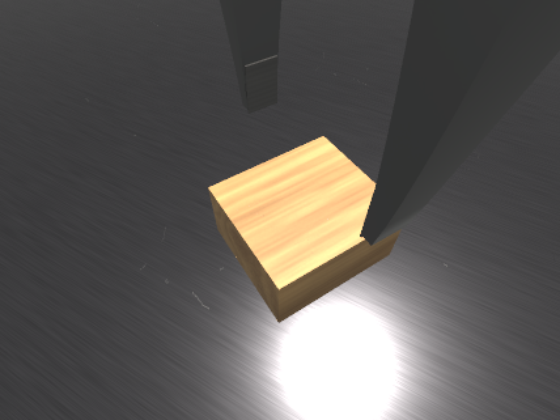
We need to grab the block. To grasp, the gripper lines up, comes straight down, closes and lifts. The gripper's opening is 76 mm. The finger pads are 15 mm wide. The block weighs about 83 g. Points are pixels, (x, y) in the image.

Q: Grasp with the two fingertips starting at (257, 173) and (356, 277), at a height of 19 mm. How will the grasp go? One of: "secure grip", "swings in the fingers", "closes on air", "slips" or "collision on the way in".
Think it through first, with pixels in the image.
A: Way in: clear.
The fingers overlap it by 15 mm from their tips.
Width at the pads: 60 mm
Once gripped, the pads press on it head-on.
Weight: about 83 g
Center of mass: (302, 222), 0 mm horizontally from the middle of where it's gripped
The pads can hold that.
Answer: secure grip
